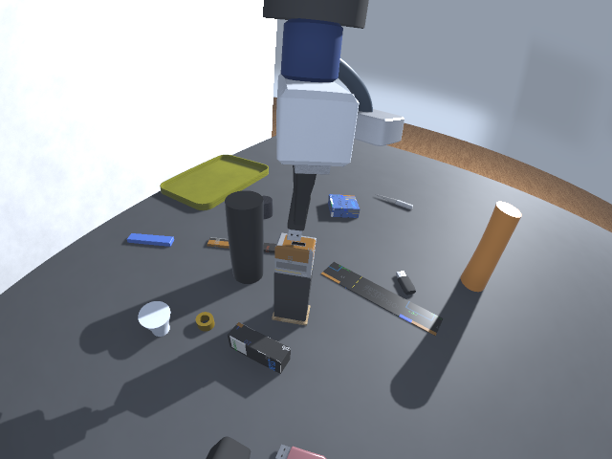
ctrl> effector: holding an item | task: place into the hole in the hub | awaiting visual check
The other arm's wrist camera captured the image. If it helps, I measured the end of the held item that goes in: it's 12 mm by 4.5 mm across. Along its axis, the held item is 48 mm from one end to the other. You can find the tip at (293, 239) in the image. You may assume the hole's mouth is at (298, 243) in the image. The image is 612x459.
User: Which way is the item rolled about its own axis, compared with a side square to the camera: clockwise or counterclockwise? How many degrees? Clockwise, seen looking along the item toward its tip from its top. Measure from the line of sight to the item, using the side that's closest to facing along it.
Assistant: Hard to tell from this view: probably between 4° counterclockwise and 33° counterclockwise. A closer look or another angle would help.
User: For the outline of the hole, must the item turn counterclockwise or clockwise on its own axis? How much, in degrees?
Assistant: Can't tell exactly from this view: somewhere between 32° clockwise and 3° clockwise. A closer look or another angle would help.
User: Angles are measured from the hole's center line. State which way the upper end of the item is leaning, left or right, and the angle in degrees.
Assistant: Right, 6 degrees
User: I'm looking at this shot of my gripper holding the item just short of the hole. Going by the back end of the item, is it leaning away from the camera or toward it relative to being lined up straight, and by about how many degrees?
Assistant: Away from the camera, 9°
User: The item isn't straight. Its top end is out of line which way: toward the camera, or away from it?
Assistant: away
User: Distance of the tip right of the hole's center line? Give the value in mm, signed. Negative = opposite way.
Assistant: -4.8
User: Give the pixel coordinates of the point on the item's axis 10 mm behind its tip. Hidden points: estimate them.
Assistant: (295, 229)
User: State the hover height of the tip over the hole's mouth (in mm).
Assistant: 4.2 mm
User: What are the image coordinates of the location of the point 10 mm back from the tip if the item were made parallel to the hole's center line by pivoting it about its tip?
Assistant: (294, 230)
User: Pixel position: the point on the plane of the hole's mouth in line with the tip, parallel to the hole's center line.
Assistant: (293, 243)
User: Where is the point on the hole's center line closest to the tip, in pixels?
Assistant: (298, 240)
